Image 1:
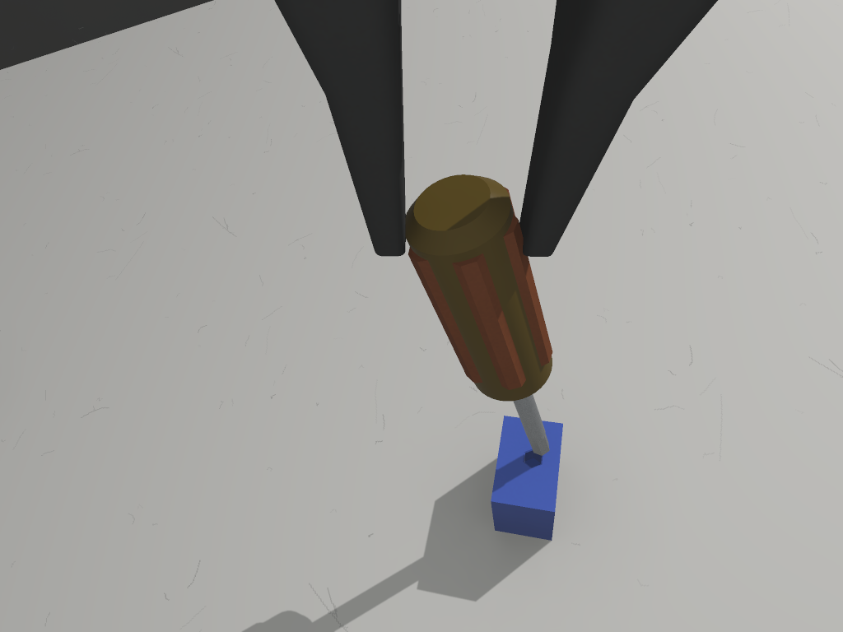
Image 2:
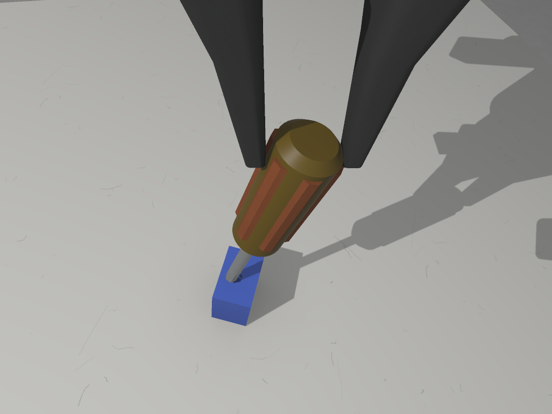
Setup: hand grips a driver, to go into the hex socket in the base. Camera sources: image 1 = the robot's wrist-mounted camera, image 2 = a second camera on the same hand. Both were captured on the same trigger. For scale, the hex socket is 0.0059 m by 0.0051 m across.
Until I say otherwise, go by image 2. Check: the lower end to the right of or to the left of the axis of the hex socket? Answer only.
Left
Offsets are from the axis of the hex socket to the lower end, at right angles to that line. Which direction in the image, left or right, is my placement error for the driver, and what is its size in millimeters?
Left, 3 mm
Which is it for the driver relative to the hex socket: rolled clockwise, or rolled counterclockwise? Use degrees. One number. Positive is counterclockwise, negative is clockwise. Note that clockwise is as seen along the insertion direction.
+12.3
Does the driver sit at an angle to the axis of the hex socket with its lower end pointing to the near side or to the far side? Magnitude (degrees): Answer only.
Far side, 1.0 deg
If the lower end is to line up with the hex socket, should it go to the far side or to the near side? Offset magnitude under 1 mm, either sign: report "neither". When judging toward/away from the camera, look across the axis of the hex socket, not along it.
Far side
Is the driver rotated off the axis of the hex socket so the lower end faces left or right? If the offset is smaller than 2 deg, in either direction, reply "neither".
Left
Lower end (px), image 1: (541, 447)
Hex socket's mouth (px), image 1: (532, 458)
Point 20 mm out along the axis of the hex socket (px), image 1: (533, 429)
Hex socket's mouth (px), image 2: (236, 277)
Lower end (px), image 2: (230, 277)
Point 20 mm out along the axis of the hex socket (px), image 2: (239, 259)
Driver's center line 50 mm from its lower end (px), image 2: (259, 229)
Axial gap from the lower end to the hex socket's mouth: 0.003 m
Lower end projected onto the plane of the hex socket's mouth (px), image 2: (230, 280)
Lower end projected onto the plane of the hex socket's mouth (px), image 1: (541, 452)
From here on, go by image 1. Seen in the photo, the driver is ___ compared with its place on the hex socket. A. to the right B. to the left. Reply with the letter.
A
